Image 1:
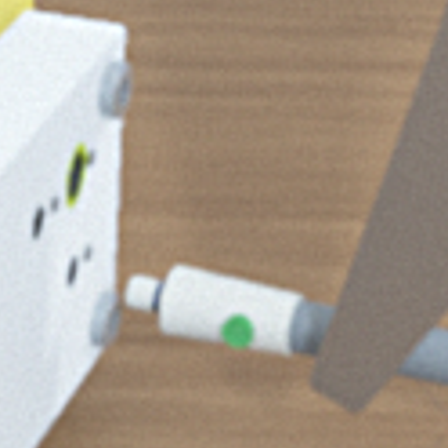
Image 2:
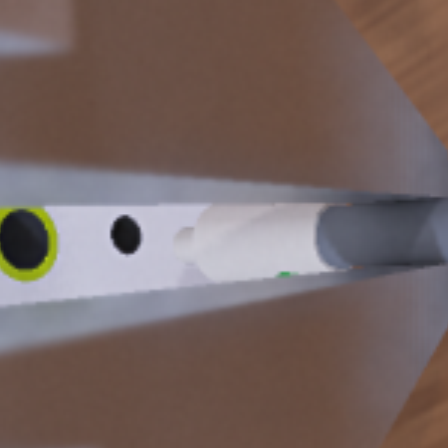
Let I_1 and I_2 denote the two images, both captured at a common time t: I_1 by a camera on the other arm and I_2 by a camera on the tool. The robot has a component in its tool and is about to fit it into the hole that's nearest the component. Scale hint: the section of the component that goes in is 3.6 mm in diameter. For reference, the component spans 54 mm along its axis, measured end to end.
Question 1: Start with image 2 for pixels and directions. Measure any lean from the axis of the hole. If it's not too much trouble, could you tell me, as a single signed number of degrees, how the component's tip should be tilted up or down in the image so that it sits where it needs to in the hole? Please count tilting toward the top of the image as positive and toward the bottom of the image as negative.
-2.5°
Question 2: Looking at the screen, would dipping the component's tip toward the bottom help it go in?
Yes
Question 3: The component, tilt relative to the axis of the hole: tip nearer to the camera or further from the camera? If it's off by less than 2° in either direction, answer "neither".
neither
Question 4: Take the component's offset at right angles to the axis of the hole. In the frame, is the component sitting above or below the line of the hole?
Below
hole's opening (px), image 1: [72, 271]
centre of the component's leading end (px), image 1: [132, 291]
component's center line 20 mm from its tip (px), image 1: [300, 326]
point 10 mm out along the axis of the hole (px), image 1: [154, 287]
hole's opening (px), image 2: [126, 235]
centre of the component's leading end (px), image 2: [186, 245]
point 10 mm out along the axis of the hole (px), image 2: [199, 225]
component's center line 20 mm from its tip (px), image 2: [343, 236]
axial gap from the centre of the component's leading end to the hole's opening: 8 mm
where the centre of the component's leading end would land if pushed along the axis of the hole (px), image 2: [128, 252]
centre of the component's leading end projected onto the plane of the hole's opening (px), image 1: [67, 278]
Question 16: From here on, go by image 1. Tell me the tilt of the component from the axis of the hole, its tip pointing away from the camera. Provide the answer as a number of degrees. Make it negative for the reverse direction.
2.6
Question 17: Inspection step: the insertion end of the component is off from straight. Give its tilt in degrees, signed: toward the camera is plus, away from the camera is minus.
-2.6°
